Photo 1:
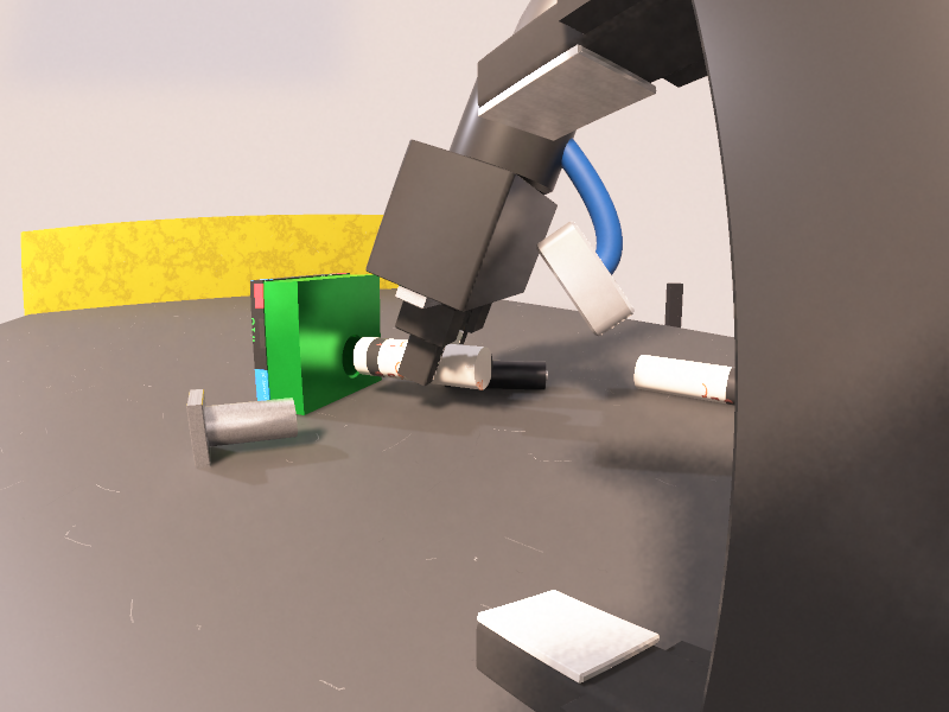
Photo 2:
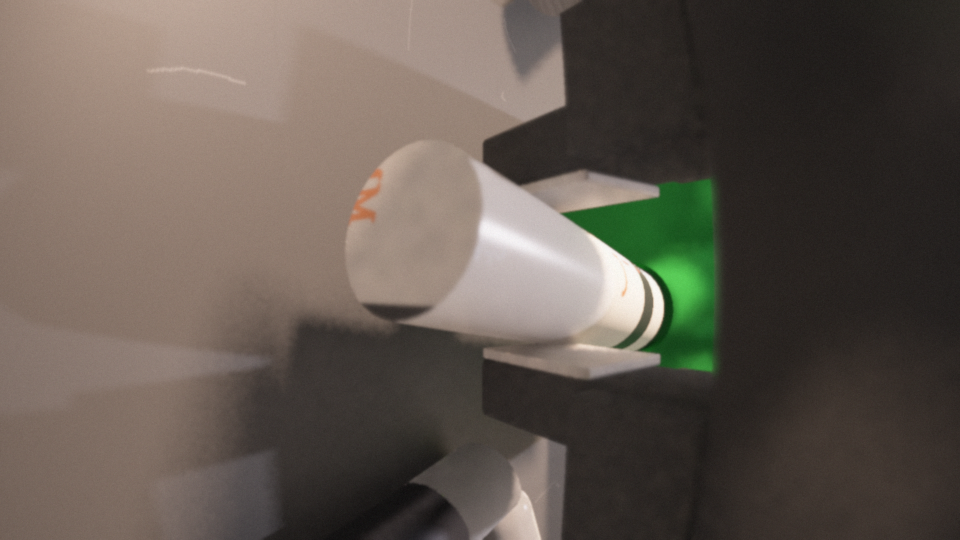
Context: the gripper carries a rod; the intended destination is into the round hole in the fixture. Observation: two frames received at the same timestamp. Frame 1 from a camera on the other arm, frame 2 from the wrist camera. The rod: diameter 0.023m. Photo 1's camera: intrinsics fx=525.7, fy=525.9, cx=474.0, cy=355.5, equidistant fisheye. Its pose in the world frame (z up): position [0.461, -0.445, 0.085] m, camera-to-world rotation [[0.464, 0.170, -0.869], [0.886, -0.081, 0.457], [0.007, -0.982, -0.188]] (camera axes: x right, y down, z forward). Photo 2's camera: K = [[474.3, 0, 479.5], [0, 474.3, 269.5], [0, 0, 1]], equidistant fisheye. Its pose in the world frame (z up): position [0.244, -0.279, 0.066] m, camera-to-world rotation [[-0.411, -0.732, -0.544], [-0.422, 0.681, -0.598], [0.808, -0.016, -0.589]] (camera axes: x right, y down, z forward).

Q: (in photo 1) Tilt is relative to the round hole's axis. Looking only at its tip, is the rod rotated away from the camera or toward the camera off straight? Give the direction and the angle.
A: Away from the camera, 7°
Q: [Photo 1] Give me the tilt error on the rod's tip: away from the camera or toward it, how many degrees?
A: Away from the camera, 7°
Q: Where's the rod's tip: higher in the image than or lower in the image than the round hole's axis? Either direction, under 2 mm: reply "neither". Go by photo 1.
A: neither
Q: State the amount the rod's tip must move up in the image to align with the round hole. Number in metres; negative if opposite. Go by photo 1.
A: -0.0009
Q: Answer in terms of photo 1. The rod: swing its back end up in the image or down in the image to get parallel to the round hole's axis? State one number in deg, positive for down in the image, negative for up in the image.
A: -1
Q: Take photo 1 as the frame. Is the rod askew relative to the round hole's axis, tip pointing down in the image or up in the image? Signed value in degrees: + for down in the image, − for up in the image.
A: -1
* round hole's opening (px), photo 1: [353, 356]
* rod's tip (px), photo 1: [365, 355]
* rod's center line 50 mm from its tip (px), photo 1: [435, 363]
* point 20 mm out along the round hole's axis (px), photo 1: [382, 358]
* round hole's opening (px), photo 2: [627, 309]
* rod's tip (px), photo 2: [621, 309]
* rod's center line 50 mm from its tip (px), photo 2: [528, 273]
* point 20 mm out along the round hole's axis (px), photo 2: [601, 310]
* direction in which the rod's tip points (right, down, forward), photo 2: [0.58, 0.20, 0.79]
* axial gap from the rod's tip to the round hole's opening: 0.0083 m
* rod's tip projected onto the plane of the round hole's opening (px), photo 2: [630, 309]
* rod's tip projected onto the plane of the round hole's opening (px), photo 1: [353, 354]
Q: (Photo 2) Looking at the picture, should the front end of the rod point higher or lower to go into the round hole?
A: higher
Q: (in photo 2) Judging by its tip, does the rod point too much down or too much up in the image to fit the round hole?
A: down
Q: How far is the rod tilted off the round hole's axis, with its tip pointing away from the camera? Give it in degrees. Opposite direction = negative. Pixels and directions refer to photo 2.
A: 1
